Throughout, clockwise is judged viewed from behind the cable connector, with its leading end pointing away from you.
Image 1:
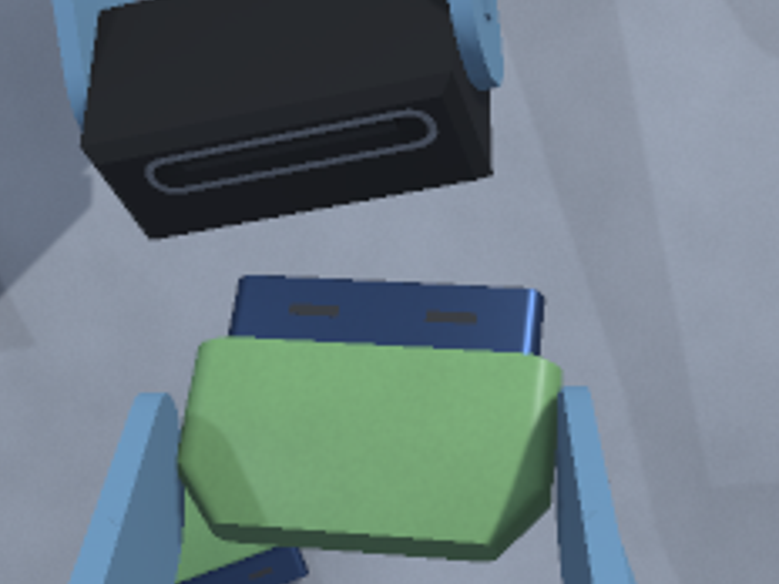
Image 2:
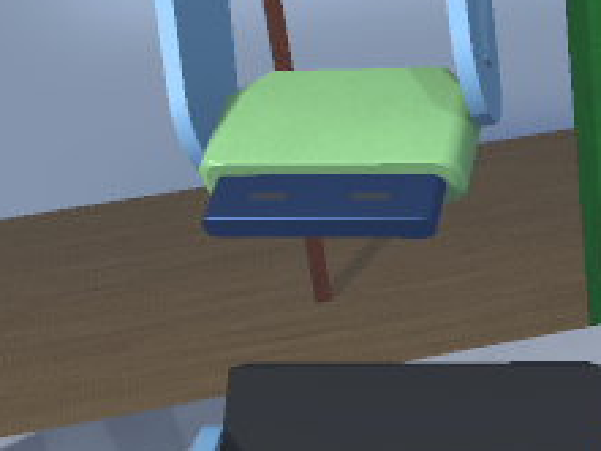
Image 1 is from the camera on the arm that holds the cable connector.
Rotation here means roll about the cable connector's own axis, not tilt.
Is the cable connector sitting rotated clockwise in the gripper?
no
